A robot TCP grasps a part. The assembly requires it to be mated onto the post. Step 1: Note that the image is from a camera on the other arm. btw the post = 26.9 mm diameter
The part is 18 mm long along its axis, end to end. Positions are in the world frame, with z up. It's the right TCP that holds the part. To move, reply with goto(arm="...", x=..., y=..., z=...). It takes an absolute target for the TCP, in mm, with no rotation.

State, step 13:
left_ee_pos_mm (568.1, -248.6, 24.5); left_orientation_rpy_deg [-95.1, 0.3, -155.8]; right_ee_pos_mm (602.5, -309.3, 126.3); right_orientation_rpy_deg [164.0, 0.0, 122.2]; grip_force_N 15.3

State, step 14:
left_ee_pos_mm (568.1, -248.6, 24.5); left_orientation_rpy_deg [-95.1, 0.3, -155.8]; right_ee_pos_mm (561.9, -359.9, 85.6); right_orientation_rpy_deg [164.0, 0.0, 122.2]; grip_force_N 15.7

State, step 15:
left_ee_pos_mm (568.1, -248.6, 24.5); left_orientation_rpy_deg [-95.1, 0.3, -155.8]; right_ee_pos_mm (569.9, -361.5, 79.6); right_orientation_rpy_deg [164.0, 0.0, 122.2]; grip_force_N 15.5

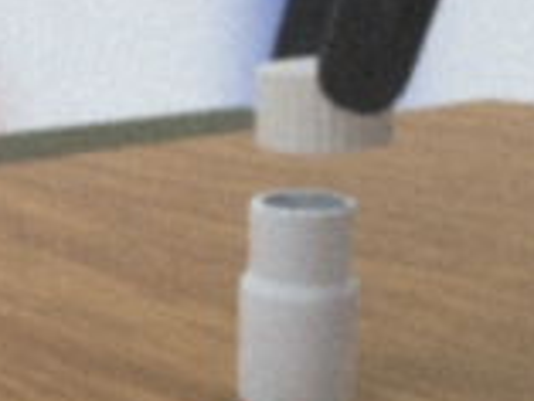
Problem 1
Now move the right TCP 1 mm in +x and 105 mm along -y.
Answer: goto(arm="right", x=570.9, y=-466.5, z=79.6)
